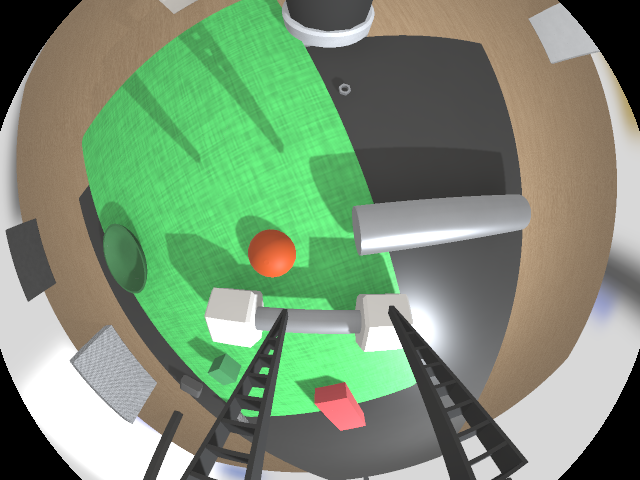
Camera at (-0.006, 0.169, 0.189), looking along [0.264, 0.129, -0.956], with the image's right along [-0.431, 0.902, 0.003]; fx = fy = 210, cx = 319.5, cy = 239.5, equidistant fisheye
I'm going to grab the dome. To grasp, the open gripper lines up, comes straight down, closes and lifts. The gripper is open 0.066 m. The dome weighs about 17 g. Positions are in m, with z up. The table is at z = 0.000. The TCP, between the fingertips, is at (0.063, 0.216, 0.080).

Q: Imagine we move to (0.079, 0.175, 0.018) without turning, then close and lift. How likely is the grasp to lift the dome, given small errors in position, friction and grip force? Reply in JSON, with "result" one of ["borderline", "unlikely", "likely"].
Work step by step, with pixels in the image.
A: Open fingertips: (250, 267) and (321, 267)
Their height above the table: 0.018 m
Way in: clear.
The fingers overlap it by 0.006 m from their tips.
They meet a corner or a slope.
That's too steep for friction to hold.
Answer: {"result": "unlikely"}

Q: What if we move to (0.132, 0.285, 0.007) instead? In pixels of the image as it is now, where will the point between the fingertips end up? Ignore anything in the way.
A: (358, 336)

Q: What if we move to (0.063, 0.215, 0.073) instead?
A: (336, 306)
